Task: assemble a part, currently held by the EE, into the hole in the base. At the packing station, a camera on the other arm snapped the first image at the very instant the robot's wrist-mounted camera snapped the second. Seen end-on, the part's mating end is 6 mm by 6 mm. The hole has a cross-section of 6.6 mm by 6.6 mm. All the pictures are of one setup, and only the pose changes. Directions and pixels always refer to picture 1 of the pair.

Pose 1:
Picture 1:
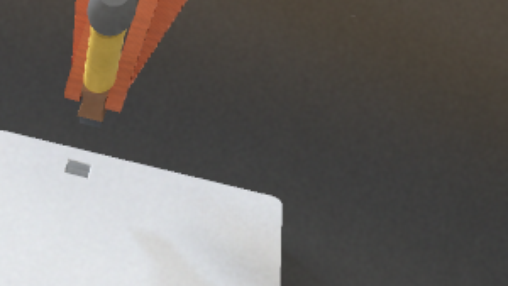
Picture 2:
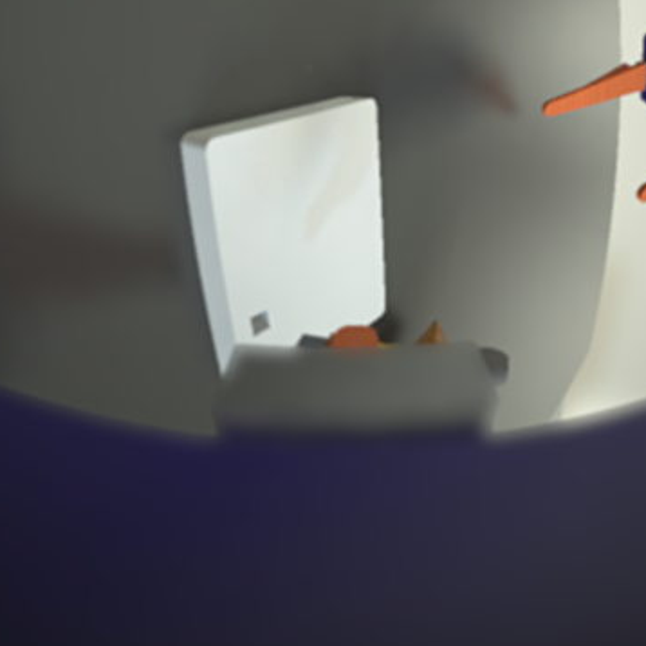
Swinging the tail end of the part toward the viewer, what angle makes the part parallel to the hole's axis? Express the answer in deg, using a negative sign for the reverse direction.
-26
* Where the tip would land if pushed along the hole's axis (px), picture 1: (79, 165)

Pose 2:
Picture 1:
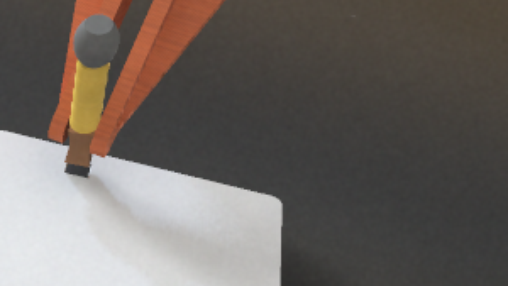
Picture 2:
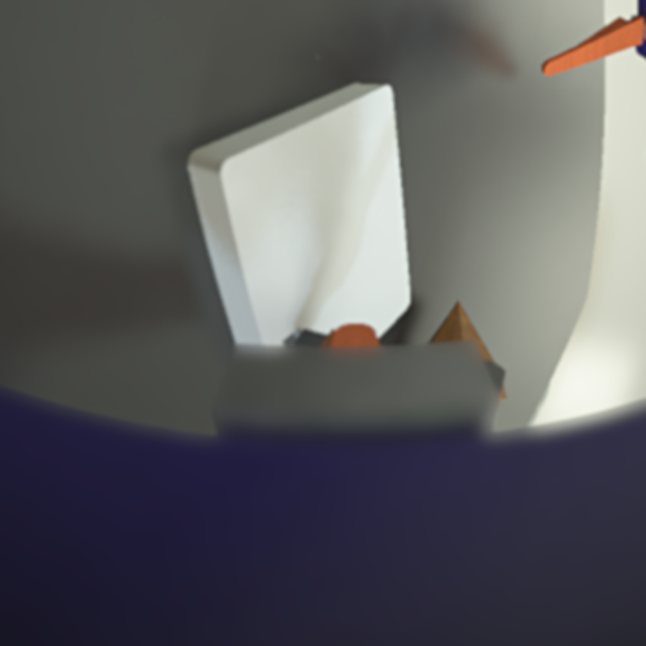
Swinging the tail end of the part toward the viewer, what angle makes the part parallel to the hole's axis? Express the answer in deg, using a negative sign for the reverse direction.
-14
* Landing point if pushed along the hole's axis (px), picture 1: (77, 170)

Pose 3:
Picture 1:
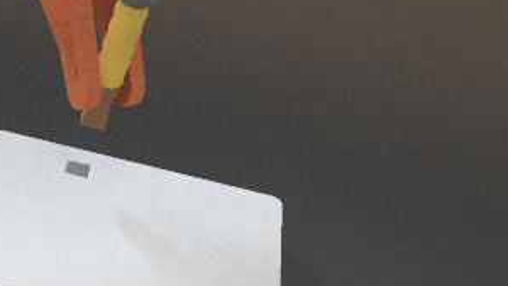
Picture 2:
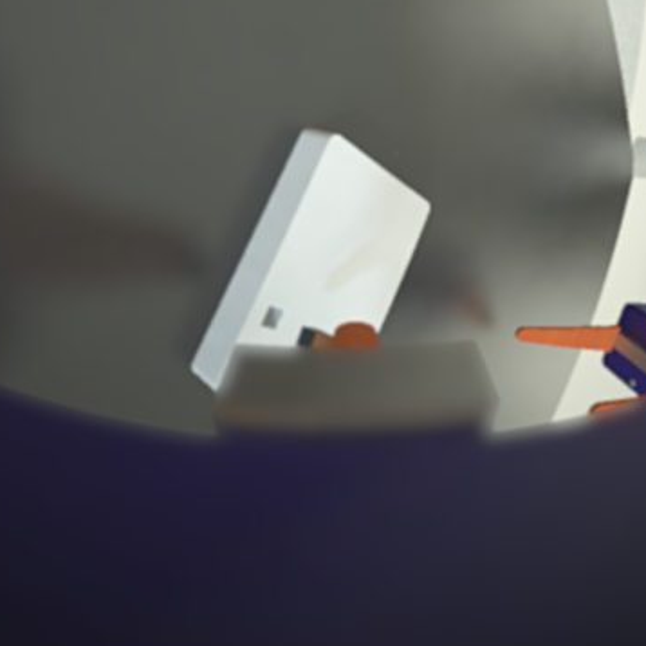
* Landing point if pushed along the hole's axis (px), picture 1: (77, 172)

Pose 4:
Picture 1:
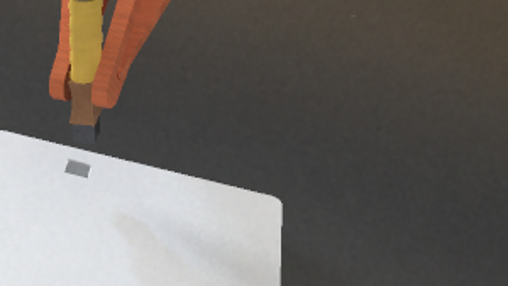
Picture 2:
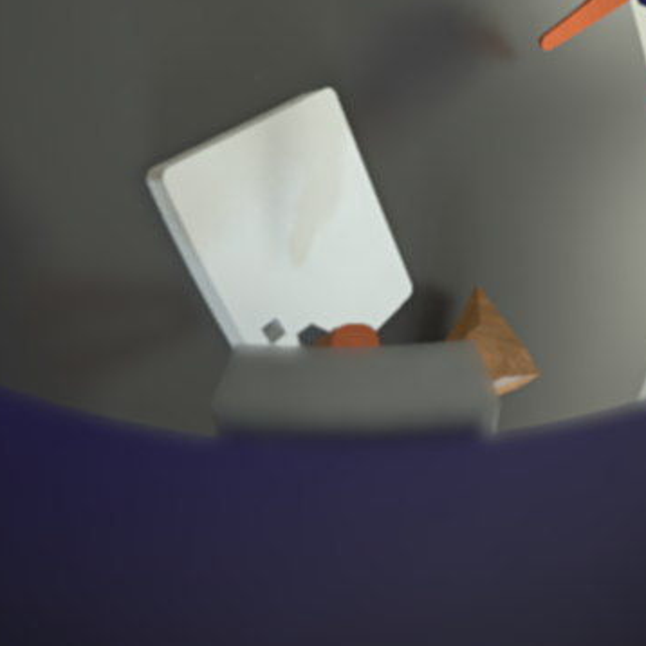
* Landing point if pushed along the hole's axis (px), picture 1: (77, 172)
